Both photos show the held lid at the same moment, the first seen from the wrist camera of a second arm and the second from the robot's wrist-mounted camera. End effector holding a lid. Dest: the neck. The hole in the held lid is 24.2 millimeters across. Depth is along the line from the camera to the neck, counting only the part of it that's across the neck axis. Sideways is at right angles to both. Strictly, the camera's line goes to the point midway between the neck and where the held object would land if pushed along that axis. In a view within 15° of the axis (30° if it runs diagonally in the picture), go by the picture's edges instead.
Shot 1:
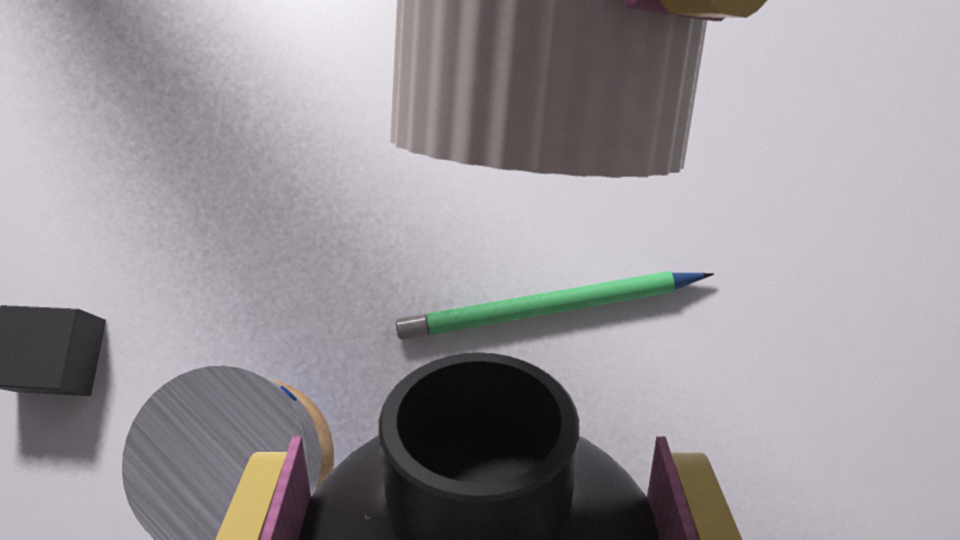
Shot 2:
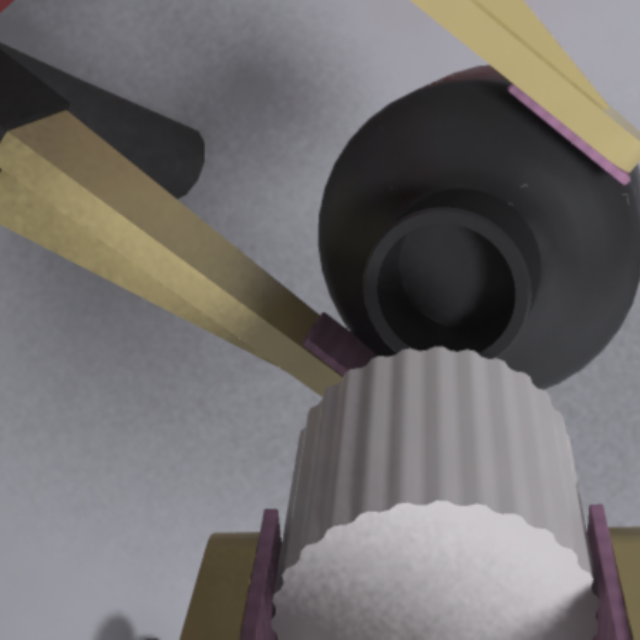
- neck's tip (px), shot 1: [479, 416]
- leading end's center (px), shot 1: [535, 150]
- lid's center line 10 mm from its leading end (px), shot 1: [546, 46]
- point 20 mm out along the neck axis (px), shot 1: [479, 267]
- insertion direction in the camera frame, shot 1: [0.00, 0.82, 0.57]
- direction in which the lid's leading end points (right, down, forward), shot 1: [-0.08, 0.96, 0.28]
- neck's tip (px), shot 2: [445, 292]
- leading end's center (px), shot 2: [434, 460]
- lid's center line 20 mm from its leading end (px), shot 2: [436, 608]
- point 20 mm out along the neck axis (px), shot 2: [412, 342]
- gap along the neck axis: 27.6 mm
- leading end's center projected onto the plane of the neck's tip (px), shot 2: [474, 369]
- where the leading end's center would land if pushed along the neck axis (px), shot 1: [525, 358]
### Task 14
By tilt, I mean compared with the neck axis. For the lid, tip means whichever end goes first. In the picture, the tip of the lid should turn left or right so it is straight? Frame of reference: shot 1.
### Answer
right
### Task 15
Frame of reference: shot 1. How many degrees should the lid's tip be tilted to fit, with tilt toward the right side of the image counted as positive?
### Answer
4°
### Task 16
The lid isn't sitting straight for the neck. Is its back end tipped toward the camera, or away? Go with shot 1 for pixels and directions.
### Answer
Away
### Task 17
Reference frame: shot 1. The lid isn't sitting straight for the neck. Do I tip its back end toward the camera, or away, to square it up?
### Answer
Toward
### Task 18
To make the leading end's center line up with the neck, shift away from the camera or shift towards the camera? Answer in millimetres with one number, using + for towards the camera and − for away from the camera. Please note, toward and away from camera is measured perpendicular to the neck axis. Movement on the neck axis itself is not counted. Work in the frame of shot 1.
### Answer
9.7
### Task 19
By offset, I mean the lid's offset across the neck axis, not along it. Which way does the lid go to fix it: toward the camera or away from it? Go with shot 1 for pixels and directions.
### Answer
Toward the camera, 9.7 mm.
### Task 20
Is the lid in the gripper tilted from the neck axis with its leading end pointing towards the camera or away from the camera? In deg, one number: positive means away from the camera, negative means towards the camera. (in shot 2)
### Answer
-9
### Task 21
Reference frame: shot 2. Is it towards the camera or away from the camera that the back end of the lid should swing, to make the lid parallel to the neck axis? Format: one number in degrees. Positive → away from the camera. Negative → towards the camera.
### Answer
-9
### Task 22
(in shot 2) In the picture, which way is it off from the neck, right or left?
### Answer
right
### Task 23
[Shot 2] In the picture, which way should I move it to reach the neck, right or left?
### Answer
left
